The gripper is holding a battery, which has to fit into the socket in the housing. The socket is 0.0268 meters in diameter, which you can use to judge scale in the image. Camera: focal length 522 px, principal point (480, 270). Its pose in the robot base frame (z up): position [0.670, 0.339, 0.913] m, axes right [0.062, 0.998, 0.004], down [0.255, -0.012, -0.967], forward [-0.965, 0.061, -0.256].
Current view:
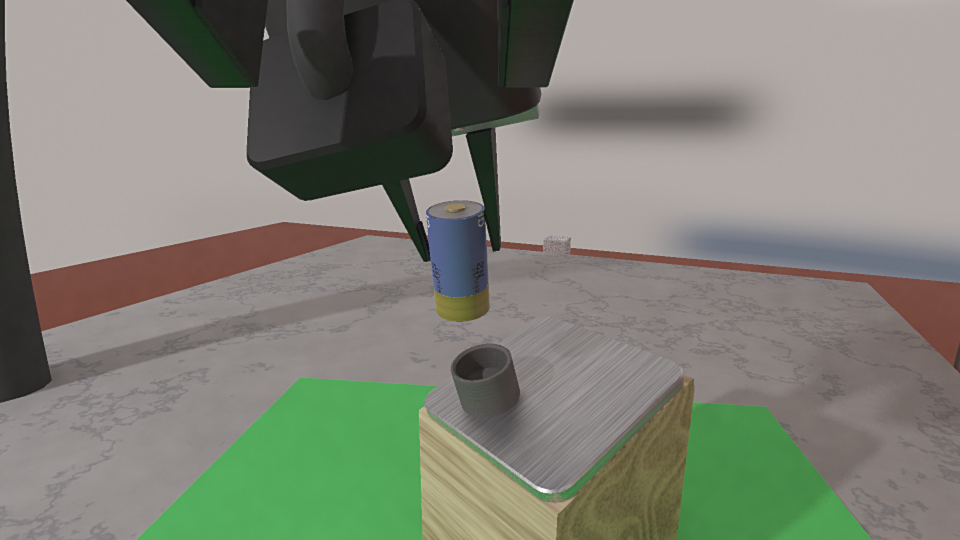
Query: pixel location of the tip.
(462, 308)
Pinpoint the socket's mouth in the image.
(480, 361)
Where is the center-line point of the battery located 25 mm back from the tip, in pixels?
(459, 260)
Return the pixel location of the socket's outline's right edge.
(506, 354)
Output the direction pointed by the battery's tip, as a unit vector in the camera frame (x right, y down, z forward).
[0.05, 0.90, 0.43]
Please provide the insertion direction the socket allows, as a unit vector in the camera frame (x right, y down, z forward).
[0.23, 0.88, 0.42]
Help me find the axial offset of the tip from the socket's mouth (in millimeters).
32 mm
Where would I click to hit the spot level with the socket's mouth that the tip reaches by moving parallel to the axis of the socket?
(478, 361)
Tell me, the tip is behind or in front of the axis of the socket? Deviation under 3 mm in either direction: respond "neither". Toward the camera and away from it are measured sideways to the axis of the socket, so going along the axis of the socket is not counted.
neither
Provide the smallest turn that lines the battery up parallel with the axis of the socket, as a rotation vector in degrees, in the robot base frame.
[10, -1, -2]
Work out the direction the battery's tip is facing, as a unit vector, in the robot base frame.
[-0.19, 0.07, -0.98]
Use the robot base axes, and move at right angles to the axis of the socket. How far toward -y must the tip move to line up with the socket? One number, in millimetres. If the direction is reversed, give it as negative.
-1
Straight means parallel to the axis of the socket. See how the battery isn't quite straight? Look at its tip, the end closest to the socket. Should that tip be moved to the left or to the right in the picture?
Right
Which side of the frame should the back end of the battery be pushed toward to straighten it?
Left
